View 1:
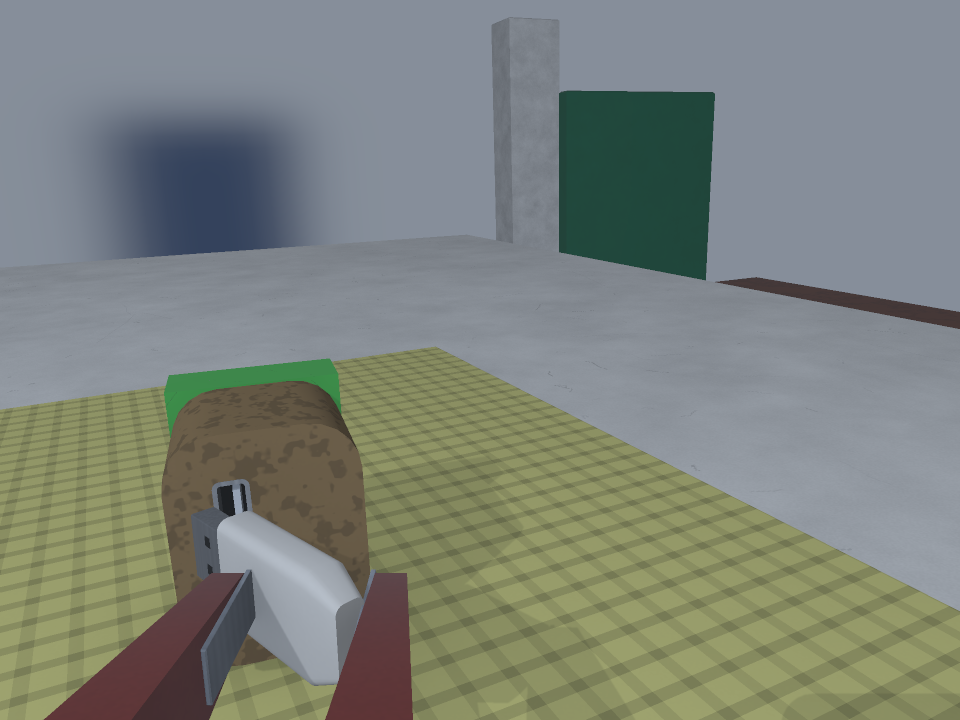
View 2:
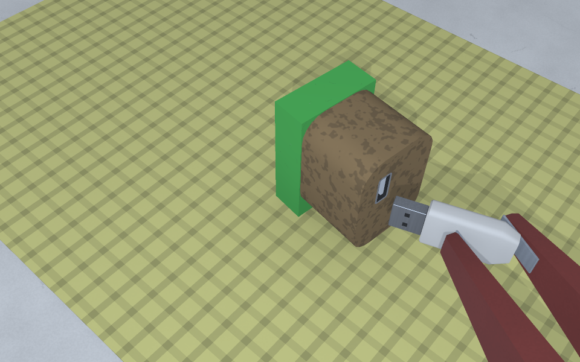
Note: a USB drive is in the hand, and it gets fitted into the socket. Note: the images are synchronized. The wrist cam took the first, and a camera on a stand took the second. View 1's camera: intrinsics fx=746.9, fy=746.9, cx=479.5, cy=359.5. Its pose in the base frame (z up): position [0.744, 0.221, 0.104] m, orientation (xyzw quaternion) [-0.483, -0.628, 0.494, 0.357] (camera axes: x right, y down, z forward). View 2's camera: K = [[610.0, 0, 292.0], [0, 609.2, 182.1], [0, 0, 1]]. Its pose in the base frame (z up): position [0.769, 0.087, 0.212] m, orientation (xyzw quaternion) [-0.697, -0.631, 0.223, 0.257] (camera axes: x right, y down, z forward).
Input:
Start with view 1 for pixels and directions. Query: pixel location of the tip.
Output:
(205, 541)
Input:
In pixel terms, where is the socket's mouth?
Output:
(234, 515)
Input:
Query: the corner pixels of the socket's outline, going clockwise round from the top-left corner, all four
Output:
(216, 487), (244, 483), (251, 542), (224, 547)
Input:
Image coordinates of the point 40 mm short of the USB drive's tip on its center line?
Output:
(338, 631)
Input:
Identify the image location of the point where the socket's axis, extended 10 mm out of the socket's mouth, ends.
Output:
(234, 539)
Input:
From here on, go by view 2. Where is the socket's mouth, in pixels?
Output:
(383, 188)
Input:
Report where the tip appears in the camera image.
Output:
(391, 210)
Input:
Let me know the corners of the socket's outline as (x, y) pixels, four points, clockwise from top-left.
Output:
(380, 180), (390, 174), (385, 195), (376, 202)
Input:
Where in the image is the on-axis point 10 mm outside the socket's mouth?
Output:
(403, 205)
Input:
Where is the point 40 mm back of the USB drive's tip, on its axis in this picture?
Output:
(505, 246)
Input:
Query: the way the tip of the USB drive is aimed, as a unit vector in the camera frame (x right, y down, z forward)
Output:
[-0.93, -0.29, 0.23]
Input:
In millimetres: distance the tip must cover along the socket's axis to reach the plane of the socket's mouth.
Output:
9 mm
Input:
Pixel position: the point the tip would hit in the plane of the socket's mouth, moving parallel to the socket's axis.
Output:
(373, 195)
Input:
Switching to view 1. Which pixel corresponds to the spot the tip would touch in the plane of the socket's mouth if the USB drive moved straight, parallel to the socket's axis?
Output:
(206, 519)
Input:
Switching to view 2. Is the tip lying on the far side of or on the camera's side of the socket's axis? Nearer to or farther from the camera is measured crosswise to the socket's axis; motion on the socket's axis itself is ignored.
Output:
Camera's side
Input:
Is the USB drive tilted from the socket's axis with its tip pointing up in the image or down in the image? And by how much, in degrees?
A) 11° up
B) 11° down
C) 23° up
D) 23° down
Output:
D
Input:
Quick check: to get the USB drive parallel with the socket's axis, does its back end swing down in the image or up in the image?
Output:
Down
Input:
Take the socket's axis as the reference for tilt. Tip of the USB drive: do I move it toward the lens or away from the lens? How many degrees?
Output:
Away from the lens, 17°
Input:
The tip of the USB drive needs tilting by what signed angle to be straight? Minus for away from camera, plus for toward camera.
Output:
-17°
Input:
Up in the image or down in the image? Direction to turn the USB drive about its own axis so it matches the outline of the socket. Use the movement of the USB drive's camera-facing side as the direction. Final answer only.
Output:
Down
